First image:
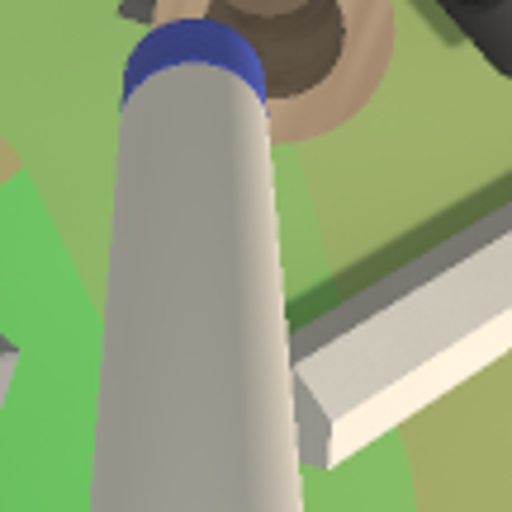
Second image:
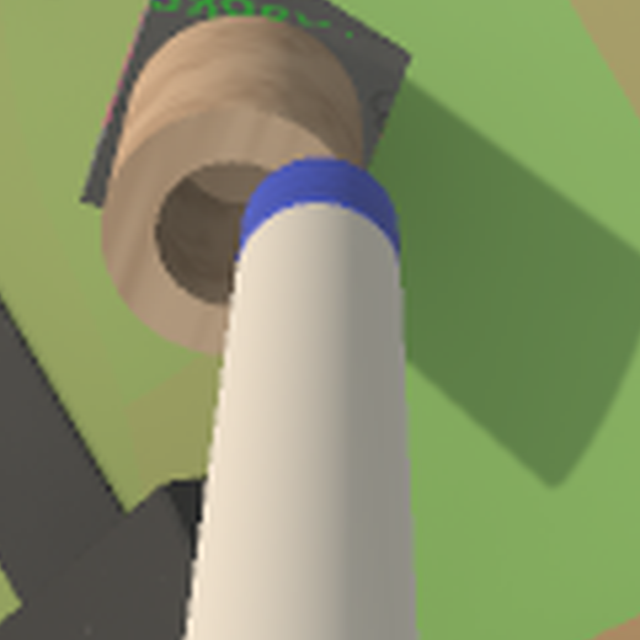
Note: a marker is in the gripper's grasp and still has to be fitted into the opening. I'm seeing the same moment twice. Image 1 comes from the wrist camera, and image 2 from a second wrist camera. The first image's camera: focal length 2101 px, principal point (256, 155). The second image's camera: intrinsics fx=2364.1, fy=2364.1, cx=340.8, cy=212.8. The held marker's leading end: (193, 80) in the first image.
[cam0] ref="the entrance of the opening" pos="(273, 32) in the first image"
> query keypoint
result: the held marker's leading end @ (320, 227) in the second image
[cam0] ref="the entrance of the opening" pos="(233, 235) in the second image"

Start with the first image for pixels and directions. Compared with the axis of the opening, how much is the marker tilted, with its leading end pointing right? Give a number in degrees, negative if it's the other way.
-1

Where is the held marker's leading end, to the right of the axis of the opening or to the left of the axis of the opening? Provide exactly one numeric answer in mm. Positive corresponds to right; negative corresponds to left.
-8.5

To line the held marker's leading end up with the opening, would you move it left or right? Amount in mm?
right, 8.5 mm

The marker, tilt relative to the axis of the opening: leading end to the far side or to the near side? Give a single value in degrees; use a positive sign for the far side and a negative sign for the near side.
-1

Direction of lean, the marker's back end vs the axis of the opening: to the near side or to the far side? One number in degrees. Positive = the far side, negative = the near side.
1

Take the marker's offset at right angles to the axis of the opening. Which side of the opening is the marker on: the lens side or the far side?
the far side

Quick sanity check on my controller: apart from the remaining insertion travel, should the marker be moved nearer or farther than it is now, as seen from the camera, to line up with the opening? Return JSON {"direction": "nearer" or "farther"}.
{"direction": "nearer"}
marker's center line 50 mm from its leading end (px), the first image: (194, 299)
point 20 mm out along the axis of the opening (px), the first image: (278, 97)
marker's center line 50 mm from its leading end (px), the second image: (310, 453)
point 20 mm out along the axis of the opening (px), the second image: (225, 316)
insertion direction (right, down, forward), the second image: [-0.01, -0.35, 0.94]
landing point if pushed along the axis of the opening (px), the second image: (320, 204)
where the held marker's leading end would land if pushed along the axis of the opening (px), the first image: (194, 60)

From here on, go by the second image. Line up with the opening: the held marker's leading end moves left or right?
left

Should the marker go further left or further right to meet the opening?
left

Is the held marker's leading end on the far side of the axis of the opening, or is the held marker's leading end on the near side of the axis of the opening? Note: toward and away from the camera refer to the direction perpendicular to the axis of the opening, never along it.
near side

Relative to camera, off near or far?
Near
